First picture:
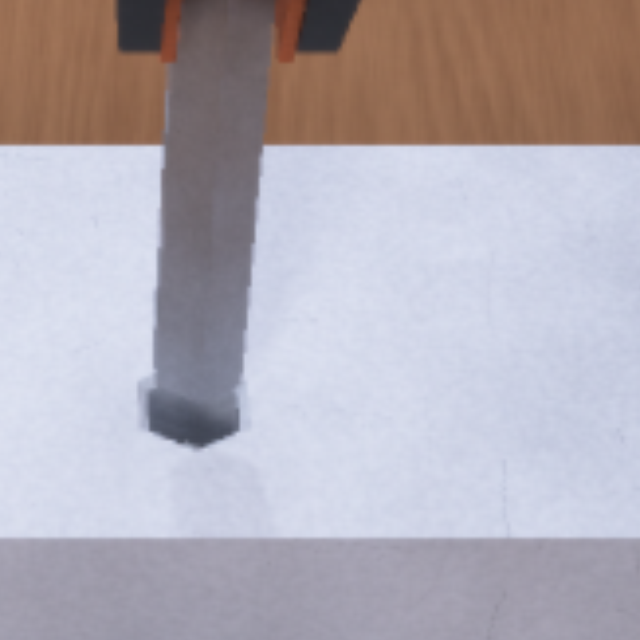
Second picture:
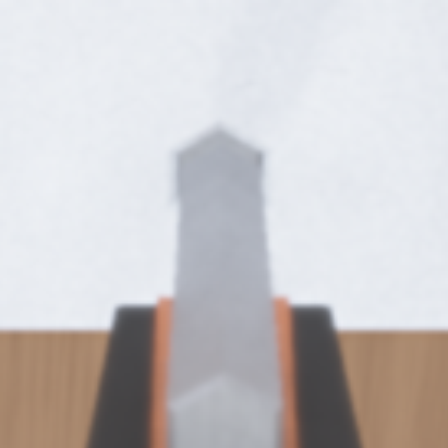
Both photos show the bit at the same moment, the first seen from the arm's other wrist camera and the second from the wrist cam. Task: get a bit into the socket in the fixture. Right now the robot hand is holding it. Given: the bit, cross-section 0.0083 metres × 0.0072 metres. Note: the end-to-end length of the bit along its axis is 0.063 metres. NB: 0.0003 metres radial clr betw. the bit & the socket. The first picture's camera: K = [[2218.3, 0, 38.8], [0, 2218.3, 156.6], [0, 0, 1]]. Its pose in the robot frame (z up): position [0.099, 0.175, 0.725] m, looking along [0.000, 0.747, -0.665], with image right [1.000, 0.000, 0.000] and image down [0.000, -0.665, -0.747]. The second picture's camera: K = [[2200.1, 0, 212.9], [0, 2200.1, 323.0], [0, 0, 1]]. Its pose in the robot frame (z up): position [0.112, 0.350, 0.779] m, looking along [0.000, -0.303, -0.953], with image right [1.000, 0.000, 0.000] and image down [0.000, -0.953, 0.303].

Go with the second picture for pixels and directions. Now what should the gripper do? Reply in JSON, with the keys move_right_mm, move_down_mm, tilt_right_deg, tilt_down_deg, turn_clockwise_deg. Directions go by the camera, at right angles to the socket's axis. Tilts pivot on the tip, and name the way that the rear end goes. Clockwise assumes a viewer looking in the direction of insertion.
{"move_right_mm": -0.1, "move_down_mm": 0.1, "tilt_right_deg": 0, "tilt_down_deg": 0, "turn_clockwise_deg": 0}
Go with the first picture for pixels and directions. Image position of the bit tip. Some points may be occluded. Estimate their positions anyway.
(196, 370)
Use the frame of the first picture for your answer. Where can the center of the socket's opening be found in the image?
(193, 404)
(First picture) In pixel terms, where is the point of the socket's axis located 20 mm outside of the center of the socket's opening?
(205, 234)
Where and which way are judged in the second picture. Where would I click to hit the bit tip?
(221, 188)
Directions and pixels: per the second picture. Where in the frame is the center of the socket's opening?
(220, 178)
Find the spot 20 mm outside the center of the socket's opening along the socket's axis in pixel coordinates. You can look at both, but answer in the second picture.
(221, 236)
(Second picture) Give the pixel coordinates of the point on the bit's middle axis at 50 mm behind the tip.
(223, 369)
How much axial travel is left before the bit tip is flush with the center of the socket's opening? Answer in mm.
4 mm
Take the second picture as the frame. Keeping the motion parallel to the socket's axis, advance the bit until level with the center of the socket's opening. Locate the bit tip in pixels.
(220, 177)
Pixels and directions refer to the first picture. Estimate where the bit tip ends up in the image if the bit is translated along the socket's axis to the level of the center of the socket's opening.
(194, 403)
